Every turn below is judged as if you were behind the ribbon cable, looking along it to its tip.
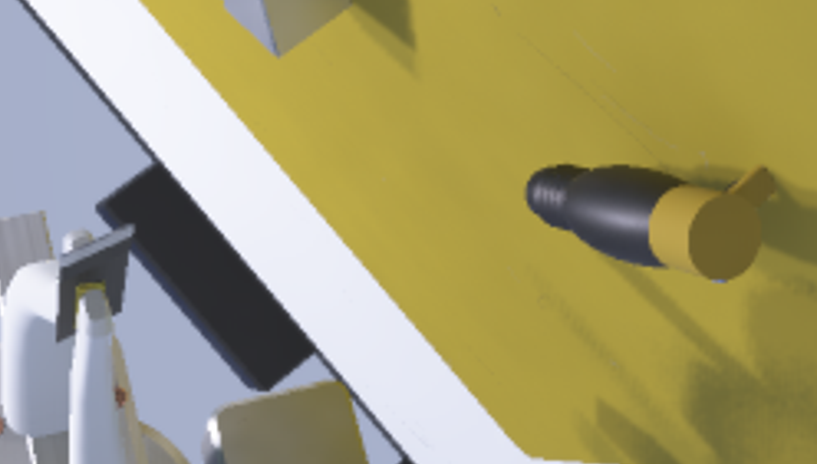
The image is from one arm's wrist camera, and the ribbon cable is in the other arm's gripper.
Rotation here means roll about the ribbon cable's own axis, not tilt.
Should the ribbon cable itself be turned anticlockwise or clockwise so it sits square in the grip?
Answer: Anticlockwise
